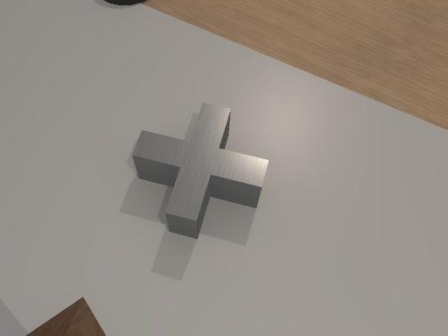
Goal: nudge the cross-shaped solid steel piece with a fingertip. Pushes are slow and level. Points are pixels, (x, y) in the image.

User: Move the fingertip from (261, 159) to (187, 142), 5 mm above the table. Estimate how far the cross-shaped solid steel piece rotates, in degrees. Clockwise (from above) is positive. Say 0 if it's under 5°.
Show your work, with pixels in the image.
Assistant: In the image, it goes mostly left.
The center of mass is at (200, 169). Projected to the push's height, it's at (200, 177).
The push's line passes above the center of mass.
Pushing left, above the center of mass, turns it counterclockwise.
Answer: -37
